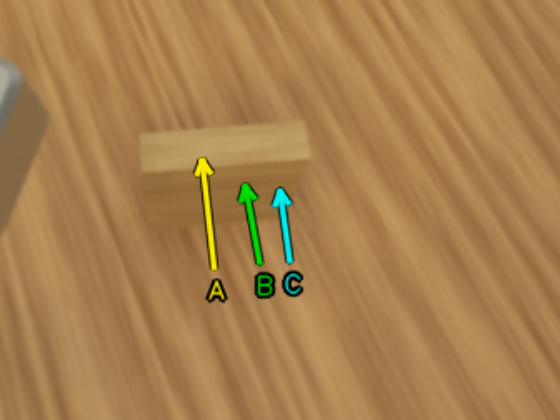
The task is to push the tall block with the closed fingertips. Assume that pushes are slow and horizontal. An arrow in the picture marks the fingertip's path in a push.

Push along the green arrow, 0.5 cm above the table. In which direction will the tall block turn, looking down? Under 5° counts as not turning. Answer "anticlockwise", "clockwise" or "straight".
anticlockwise
